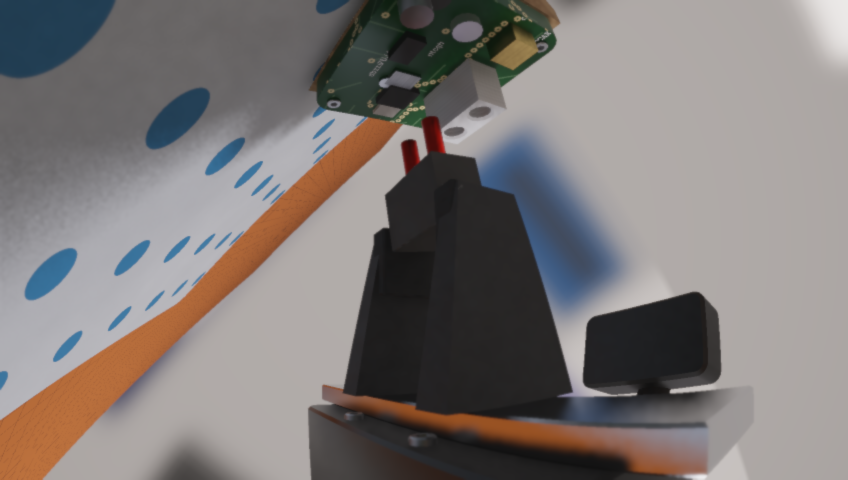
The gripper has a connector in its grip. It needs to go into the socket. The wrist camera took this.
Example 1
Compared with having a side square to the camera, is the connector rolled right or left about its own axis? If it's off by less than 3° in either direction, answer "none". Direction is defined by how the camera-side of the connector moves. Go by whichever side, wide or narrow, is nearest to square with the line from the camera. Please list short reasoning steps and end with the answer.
Across its tip, its midline runs from (411, 131) to (425, 133)
Square to the camera, that would run from (410, 133) to (427, 131)
So it's rolled about 35° right
Answer: right

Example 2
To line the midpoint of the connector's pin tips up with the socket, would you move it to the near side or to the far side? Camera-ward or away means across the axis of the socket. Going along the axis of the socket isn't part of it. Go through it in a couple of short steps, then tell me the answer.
Tip at (418, 132), socket at (467, 123)
Gap along the axis ≈ 3.4 mm
Pushed straight in, it lands at (417, 122)
Its miss has a component of 10.5 px to the near side
Scale that way ≈ 1.74 px/mm
Offset = 10.5 / 1.74 = 6.0 mm
Answer: far side

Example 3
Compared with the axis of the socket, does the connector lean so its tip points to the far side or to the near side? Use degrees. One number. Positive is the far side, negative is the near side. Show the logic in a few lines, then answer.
If it were straight, the connector would be seen about 61° from end-on
It's seen about 59° from end-on
Its tail end leans 61 - 59 = 2° to the near side, so its tip points to the far side
Answer: 2

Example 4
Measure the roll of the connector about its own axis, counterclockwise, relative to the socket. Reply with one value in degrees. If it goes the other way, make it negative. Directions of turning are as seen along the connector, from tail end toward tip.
3
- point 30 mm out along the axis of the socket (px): (486, 221)
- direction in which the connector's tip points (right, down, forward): [-0.16, -0.95, 0.27]
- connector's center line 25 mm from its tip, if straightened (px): (431, 218)
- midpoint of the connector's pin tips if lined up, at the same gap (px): (469, 133)
